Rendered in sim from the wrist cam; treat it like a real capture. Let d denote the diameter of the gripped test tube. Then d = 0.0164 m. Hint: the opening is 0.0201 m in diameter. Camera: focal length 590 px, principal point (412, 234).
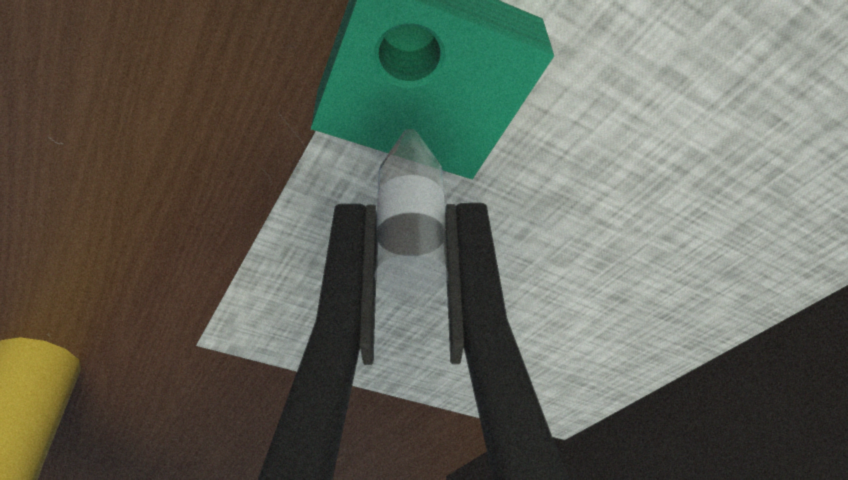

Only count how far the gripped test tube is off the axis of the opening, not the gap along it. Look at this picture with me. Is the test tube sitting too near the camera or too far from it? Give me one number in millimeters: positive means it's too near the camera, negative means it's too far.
+2.0 mm
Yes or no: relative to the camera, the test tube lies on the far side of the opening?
No
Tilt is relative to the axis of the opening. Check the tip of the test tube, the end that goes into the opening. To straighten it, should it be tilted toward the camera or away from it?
Away from it
